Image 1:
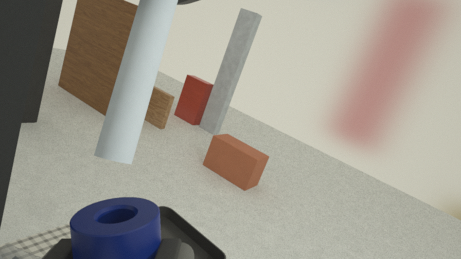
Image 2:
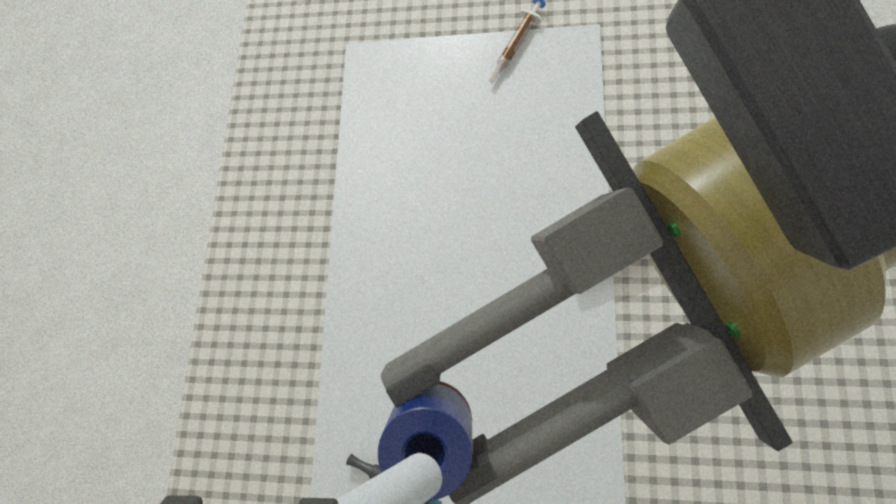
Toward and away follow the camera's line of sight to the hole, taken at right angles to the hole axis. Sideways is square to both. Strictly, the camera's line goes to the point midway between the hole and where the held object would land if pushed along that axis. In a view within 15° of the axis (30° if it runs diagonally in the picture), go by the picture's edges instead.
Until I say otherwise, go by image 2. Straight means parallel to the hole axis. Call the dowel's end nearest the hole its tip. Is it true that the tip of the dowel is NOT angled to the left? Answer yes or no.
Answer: yes
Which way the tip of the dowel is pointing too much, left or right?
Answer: It points too much to the right.
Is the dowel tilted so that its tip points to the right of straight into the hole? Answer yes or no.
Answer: yes
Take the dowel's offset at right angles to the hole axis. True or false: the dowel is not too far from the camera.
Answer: True
